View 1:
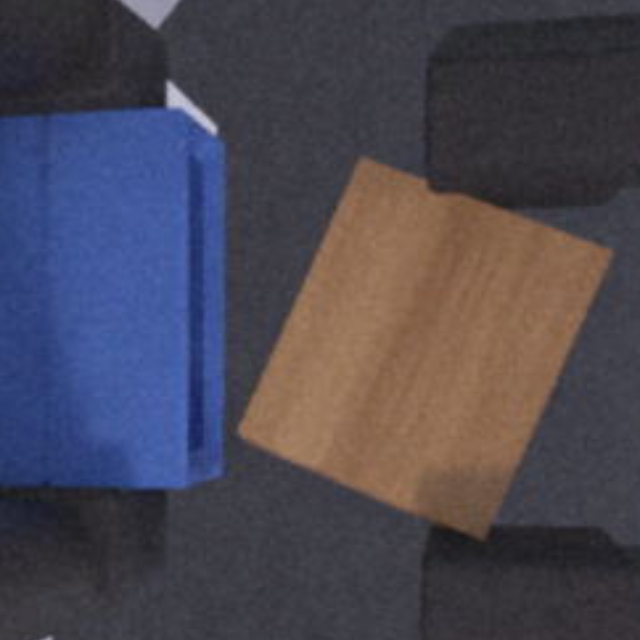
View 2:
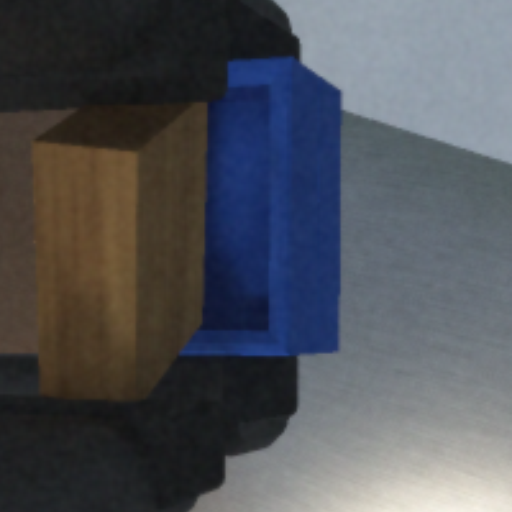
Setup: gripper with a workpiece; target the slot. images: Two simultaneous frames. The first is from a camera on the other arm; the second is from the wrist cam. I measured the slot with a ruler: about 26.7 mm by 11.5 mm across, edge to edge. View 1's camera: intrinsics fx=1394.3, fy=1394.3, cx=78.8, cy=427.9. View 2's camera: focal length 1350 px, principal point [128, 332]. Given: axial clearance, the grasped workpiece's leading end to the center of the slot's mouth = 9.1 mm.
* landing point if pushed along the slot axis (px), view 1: [198, 307]

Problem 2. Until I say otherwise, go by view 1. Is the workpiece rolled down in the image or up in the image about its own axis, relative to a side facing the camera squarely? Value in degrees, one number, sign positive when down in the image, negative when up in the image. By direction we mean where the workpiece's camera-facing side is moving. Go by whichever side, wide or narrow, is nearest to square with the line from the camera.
-8
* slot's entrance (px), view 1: [205, 303]

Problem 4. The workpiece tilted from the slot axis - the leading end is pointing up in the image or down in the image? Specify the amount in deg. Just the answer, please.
23° up

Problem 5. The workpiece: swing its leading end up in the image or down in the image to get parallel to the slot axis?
down
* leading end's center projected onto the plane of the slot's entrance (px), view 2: [189, 212]
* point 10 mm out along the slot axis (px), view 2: [184, 200]
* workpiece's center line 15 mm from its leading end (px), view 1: [469, 373]
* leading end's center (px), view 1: [302, 305]

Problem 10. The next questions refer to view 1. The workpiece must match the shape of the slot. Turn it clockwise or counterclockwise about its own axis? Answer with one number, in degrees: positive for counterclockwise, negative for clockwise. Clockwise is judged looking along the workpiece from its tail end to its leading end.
+8

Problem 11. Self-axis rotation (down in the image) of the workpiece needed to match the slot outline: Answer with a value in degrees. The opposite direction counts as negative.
+8

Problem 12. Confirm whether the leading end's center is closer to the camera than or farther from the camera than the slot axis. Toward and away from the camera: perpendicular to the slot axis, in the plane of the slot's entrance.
closer
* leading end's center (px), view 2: [160, 206]
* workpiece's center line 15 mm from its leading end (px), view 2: [109, 256]
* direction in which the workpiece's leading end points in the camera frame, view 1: [-0.89, -0.40, 0.24]
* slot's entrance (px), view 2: [215, 208]
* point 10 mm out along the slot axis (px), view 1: [318, 301]

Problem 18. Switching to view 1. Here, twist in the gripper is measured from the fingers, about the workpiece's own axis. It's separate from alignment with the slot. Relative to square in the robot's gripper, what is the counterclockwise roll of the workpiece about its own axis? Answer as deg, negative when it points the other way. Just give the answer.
-8
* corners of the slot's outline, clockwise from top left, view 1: [192, 143], [218, 163], [218, 449], [191, 455]

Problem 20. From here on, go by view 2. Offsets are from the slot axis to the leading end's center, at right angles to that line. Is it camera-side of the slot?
No.

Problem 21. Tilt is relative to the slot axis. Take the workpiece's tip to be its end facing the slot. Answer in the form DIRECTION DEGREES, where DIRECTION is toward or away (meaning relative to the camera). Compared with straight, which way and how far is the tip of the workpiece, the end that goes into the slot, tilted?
away 7

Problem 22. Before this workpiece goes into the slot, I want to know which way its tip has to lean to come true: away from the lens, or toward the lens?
Toward the lens
